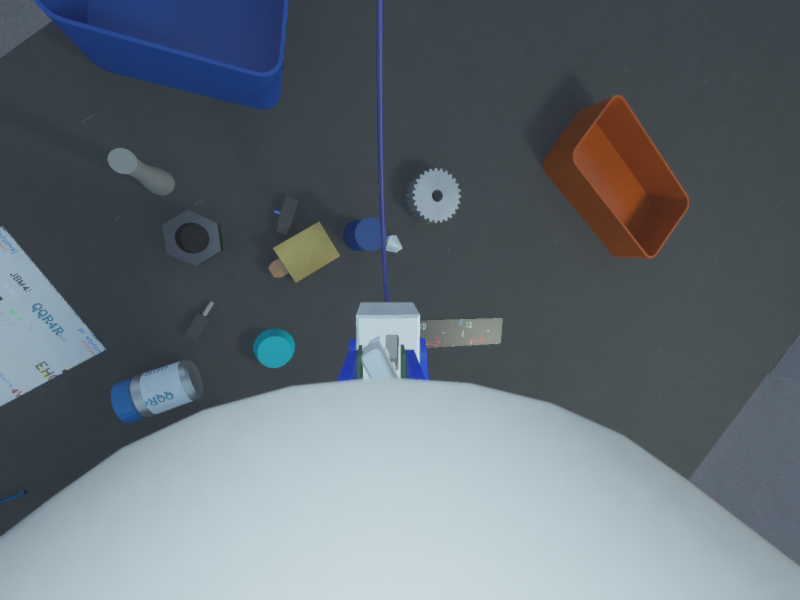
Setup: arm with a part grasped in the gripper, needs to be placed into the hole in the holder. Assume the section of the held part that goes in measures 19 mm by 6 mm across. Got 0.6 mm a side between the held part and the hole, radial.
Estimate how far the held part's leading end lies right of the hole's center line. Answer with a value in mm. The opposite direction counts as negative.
-5.1
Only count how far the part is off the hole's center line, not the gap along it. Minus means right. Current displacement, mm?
5.1 mm
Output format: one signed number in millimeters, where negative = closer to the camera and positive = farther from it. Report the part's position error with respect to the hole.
-3.1
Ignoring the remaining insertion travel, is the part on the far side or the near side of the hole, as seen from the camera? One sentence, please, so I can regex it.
It is on the near side.
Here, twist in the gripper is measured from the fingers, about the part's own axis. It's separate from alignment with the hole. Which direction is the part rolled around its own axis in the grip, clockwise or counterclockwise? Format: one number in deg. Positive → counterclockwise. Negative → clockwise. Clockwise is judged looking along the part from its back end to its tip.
27
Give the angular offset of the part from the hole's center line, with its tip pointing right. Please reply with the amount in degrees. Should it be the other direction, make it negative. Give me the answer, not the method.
1
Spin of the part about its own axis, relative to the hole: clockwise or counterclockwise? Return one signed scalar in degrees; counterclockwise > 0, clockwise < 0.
27
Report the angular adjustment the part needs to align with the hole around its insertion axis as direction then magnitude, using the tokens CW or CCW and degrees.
CW 27
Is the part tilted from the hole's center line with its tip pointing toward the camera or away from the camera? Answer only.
Away
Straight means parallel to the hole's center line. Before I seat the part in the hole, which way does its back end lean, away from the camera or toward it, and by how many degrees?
Toward the camera, by 2 degrees.
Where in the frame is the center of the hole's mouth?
(392, 352)
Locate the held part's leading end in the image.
(382, 352)
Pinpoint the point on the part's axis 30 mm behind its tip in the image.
(381, 370)
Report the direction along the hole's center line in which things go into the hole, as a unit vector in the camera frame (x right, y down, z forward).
[-0.05, -0.14, 0.99]
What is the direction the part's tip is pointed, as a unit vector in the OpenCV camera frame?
[-0.04, -0.12, 0.99]
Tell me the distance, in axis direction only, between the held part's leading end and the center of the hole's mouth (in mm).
9.6 mm
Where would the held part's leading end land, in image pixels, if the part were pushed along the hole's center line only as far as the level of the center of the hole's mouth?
(382, 347)
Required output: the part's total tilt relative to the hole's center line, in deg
2 degrees
